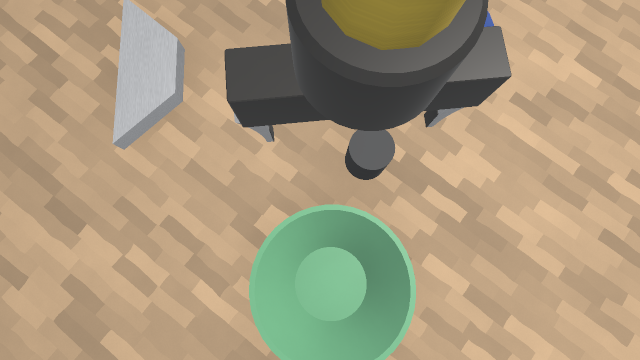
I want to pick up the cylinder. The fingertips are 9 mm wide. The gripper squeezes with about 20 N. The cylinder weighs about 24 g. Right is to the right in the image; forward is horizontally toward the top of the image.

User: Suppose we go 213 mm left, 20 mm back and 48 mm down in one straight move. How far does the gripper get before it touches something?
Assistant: About 30 mm
